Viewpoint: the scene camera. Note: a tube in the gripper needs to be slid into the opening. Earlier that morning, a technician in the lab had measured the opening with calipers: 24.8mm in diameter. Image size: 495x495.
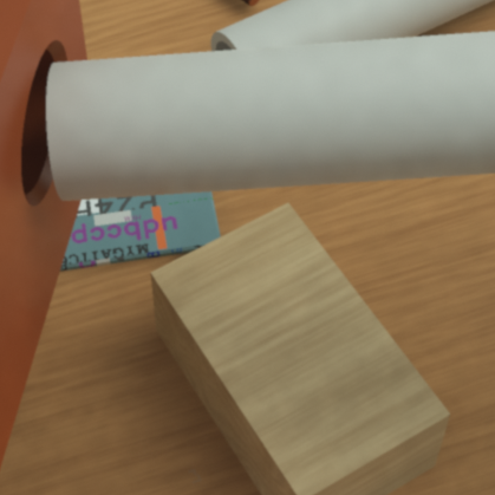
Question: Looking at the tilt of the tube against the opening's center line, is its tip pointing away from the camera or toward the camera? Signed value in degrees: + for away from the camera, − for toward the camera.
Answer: -3.6
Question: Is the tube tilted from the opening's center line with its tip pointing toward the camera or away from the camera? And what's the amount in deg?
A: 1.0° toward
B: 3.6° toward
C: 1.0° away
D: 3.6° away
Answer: B
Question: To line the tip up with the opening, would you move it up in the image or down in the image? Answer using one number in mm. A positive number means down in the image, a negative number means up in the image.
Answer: -1.1
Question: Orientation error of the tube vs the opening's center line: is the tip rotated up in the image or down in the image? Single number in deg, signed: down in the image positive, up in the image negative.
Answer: 12.0
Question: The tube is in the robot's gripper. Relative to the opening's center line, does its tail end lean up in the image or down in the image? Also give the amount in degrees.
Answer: 12.0° up
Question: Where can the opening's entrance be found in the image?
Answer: [46, 123]
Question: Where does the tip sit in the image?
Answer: [59, 131]
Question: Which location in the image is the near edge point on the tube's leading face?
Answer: [46, 128]
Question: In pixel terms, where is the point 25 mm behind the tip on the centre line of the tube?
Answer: [207, 121]
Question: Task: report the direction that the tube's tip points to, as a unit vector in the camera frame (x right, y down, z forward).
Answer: [-1.00, 0.07, 0.07]
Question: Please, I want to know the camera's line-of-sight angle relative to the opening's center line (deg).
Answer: 75.7
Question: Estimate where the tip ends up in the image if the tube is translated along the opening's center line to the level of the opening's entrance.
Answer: [44, 129]
